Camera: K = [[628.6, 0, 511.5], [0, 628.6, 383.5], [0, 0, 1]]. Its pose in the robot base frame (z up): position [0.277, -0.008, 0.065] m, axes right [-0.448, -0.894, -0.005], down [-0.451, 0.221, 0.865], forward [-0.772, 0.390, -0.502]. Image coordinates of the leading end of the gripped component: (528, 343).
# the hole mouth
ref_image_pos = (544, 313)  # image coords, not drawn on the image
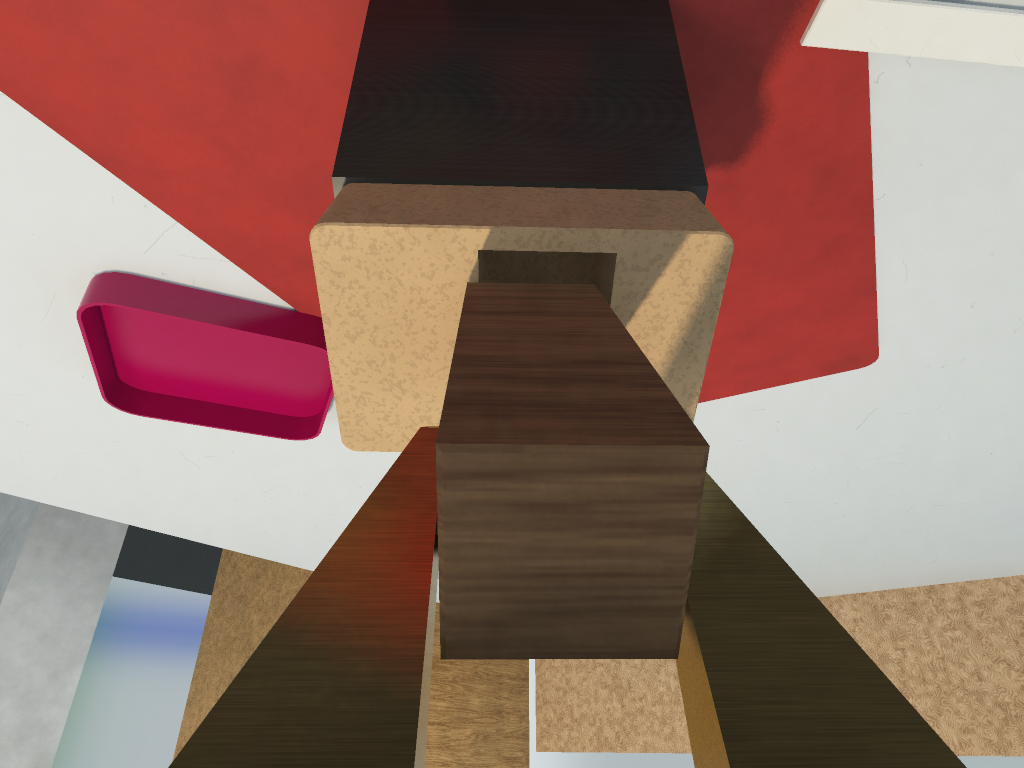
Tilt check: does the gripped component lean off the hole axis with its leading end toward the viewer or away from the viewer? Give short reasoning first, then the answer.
If it were straight, the gripped component would be seen about 30° from end-on
It's seen about 17° from end-on
Its rear end leans 30 - 17 = 13° toward the viewer, so its leading end points away from the viewer
Final answer: Away
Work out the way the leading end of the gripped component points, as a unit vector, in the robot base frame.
[-0.55, 0.31, -0.78]
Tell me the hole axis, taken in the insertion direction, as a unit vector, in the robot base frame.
[-0.39, 0.21, -0.90]
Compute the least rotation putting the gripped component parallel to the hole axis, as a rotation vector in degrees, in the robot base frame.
[-7, -11, 0]
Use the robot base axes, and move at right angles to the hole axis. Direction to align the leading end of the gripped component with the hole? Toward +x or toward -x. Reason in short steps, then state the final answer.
Move to the right ≈ 5.0 mm, along [-0.37, -0.93, -0.05]
Move away from the viewer ≈ -7.0 mm, along [-0.84, 0.31, 0.44]
x: 5.0 × -0.37 + -7.0 × -0.84 = 4.0 mm
Final answer: +x
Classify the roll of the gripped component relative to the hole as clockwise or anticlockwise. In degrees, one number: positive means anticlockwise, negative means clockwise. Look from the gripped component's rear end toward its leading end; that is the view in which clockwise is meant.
0
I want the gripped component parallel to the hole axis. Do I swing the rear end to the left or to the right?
Left
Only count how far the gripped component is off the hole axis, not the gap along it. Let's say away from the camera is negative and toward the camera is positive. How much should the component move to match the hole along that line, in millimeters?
+7.0 mm
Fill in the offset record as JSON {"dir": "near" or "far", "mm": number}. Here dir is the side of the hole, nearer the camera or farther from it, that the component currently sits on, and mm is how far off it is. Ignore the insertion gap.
{"dir": "far", "mm": 7.0}
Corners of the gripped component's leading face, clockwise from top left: (470, 284), (590, 286), (583, 397), (470, 396)
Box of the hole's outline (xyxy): [478, 249, 617, 370]
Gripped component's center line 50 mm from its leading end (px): (540, 412)
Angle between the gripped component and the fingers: 24°
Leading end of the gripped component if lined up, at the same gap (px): (544, 320)
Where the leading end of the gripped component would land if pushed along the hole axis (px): (528, 336)
